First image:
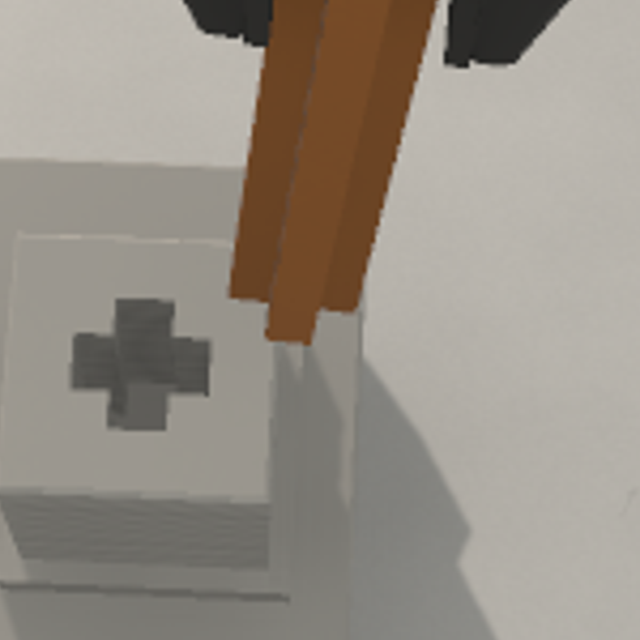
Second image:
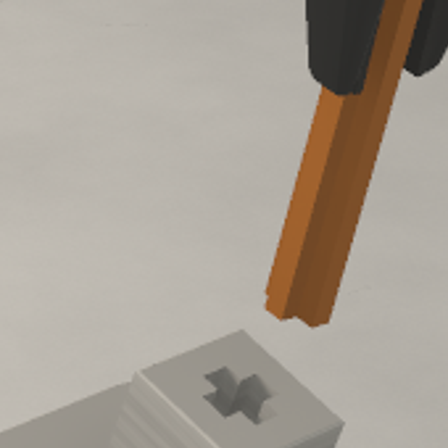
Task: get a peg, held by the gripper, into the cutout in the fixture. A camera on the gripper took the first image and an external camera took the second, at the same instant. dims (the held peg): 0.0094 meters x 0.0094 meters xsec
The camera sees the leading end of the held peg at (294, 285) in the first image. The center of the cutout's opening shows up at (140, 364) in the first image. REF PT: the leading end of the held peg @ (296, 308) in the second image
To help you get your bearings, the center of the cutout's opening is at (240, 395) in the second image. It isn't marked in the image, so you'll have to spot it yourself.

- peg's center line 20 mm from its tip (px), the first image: (322, 144)
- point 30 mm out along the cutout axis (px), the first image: (121, 218)
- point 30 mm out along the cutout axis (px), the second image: (306, 226)
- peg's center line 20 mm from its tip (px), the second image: (332, 182)
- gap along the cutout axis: 0.009 m
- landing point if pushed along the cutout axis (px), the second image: (278, 354)
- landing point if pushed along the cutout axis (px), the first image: (291, 323)
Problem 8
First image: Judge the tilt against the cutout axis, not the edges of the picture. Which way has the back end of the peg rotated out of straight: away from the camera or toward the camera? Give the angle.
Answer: Away from the camera, 8°
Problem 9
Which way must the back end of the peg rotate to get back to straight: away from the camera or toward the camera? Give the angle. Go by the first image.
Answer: Toward the camera, 8°
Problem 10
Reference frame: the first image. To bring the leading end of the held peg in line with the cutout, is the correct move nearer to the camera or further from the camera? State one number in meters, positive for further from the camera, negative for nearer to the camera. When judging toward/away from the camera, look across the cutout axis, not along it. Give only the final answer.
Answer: -0.003
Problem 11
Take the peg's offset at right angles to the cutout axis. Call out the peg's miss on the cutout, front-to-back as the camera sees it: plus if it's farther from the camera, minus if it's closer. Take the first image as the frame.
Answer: +3 mm
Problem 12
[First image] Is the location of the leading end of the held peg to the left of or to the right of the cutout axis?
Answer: right
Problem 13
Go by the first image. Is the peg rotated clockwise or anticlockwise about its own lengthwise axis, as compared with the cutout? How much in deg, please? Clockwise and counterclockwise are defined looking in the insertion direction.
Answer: 3 degrees clockwise
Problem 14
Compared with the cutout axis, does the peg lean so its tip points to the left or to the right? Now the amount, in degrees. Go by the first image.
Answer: 4 degrees left
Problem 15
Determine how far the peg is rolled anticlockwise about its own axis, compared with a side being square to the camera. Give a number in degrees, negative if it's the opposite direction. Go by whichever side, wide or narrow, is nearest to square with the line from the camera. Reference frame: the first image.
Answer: 4
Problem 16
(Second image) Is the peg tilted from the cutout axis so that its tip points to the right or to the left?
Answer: right
